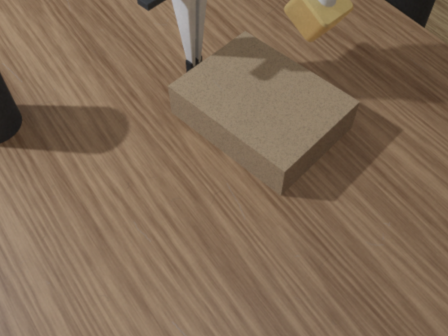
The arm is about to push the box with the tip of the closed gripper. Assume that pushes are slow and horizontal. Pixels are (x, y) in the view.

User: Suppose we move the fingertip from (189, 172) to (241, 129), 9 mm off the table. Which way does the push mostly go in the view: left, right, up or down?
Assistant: right

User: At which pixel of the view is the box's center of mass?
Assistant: (261, 107)

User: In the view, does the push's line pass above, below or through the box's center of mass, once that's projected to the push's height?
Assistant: Through it

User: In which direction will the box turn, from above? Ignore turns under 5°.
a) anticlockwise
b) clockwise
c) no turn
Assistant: c
